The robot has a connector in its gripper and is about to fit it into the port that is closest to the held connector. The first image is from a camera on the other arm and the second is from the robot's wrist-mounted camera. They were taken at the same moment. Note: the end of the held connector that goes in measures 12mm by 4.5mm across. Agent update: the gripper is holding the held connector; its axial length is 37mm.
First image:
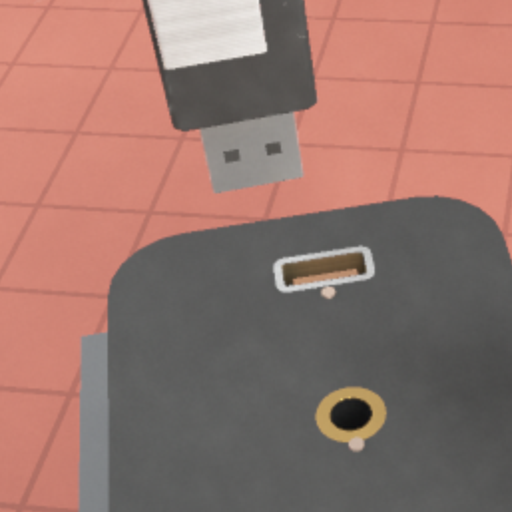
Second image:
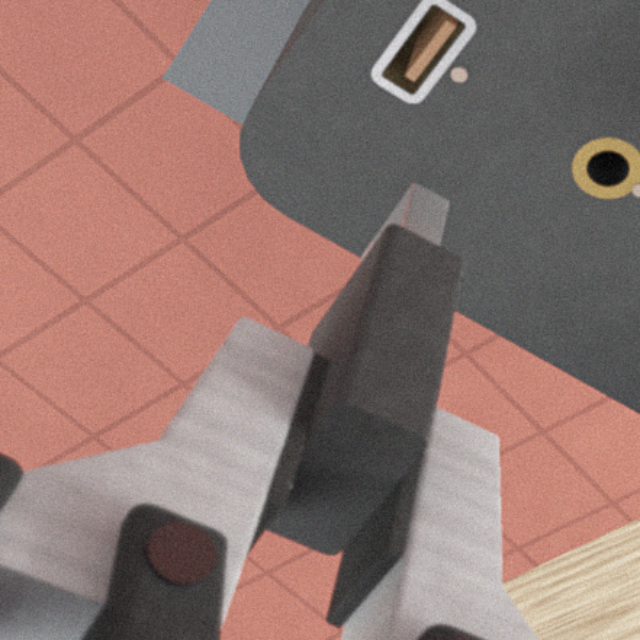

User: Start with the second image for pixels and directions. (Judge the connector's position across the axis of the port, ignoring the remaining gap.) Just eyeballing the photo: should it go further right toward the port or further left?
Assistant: It should go further left.
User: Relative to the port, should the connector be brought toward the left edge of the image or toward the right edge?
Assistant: It should be brought toward the left edge.
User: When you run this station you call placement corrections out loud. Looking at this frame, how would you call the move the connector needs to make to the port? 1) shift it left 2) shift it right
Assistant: 1
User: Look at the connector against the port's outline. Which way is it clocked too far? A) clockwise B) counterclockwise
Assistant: B
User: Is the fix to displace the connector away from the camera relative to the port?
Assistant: No
